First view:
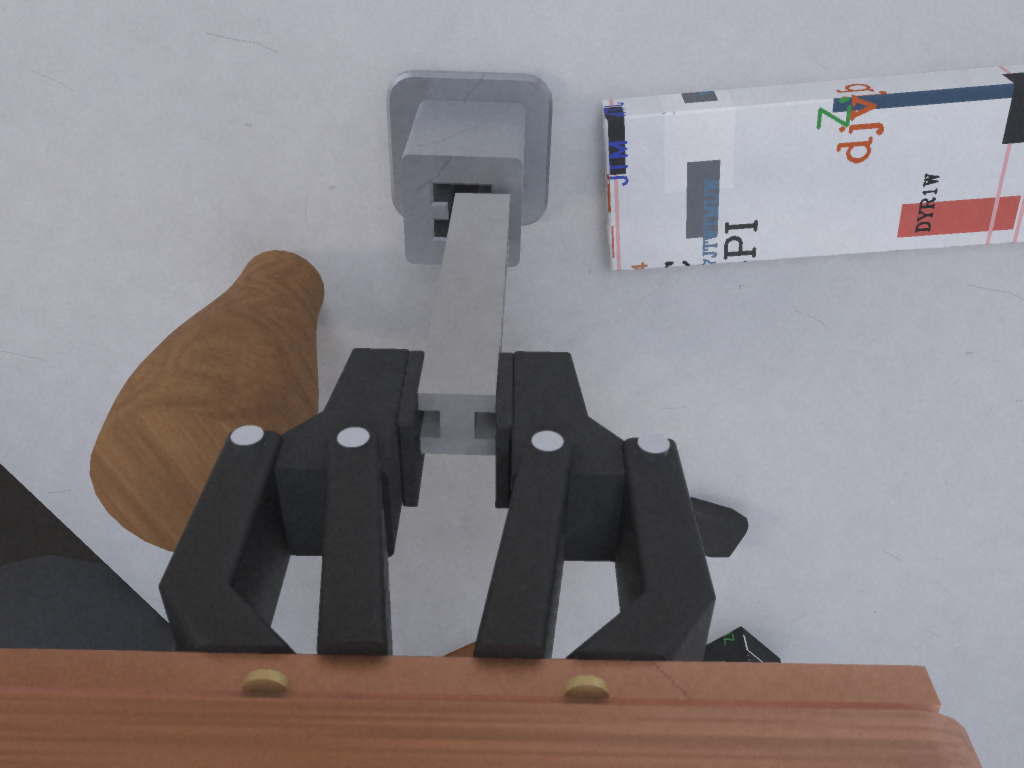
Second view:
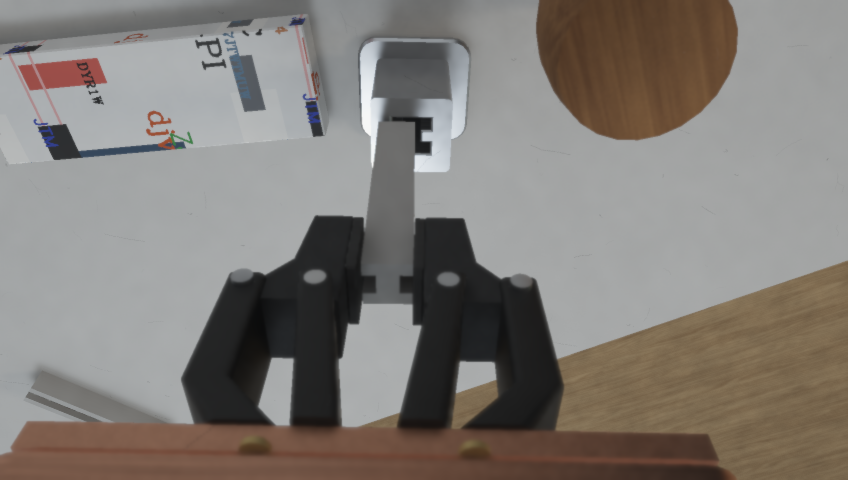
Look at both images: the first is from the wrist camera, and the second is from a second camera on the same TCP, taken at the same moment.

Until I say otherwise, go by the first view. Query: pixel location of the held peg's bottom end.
(482, 218)
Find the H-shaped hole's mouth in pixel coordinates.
(462, 212)
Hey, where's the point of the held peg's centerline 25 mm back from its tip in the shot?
(476, 270)
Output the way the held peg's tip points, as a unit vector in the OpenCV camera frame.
[0.03, -0.58, 0.82]
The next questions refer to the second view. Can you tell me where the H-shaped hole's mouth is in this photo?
(411, 136)
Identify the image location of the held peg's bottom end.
(396, 138)
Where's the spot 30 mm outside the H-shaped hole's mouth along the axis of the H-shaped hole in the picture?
(410, 180)
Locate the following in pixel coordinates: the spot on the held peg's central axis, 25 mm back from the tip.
(394, 175)
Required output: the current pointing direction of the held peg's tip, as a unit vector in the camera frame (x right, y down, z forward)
[-0.01, -0.58, 0.81]
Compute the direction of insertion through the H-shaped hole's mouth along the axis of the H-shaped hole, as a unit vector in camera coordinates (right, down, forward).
[-0.01, -0.58, 0.81]
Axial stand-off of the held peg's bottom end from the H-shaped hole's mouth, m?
0.0022 m
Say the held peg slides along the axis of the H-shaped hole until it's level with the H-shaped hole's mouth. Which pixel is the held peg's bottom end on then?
(397, 135)
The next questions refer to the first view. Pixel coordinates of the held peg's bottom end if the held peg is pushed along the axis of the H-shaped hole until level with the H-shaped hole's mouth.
(483, 214)
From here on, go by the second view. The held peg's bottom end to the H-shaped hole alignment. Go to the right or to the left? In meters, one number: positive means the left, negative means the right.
-0.0049
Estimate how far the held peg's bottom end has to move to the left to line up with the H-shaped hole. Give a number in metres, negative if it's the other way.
-0.0049
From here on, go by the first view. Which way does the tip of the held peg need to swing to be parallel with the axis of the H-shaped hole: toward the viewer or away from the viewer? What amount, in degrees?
0°
